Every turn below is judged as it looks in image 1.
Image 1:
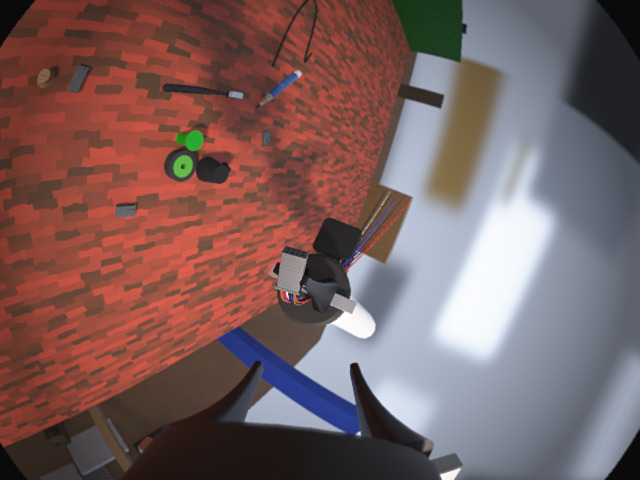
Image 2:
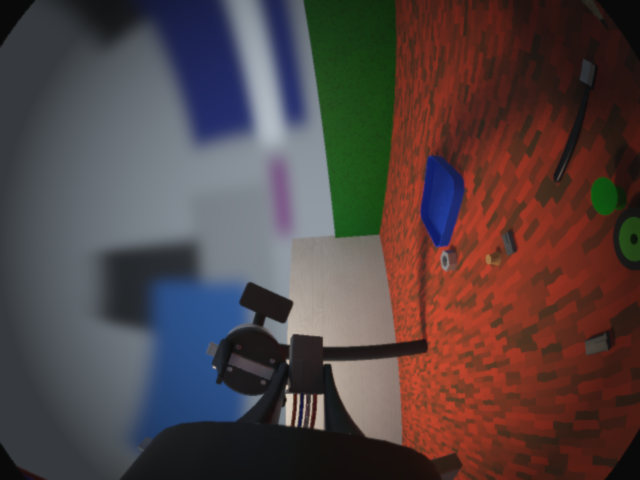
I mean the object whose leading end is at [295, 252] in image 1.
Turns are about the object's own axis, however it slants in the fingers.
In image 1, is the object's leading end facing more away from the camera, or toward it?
toward
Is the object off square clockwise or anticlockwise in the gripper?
anticlockwise
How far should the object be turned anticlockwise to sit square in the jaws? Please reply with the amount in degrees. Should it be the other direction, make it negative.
-16
